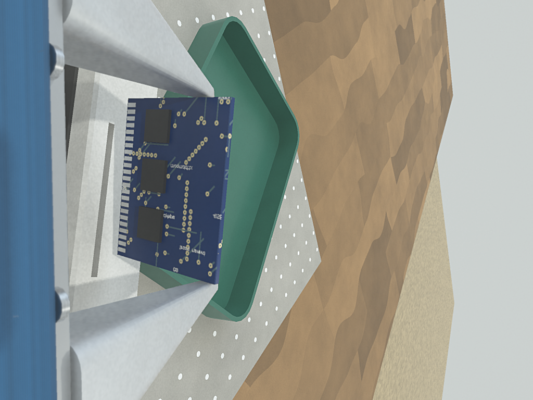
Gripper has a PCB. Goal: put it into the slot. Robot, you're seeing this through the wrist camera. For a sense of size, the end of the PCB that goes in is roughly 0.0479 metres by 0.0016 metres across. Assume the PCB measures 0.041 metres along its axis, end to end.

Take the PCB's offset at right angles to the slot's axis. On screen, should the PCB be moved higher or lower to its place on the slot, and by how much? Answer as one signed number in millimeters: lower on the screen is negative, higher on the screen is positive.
-6.1 mm
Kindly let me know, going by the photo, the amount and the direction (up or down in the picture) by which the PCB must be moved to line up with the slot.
Down, 6.1 mm
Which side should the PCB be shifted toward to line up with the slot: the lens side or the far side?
the lens side
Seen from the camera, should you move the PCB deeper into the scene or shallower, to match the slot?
Shallower
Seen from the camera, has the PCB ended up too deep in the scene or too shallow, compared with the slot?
Too deep
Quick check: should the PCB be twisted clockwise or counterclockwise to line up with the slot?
clockwise
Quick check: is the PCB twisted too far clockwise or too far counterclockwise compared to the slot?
counterclockwise
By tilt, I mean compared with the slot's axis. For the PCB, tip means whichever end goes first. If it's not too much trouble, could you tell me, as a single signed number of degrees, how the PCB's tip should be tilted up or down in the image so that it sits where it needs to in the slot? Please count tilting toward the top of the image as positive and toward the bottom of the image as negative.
-8°
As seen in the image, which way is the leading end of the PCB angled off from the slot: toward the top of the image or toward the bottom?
top
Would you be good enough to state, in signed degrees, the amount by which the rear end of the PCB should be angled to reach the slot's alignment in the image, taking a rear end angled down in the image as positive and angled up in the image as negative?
-8°
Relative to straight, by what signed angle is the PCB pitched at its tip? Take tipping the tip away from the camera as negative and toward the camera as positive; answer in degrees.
-5°
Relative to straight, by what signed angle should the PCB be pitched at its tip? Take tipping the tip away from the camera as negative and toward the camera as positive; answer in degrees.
+5°
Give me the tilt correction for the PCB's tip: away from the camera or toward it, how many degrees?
Toward the camera, 5°
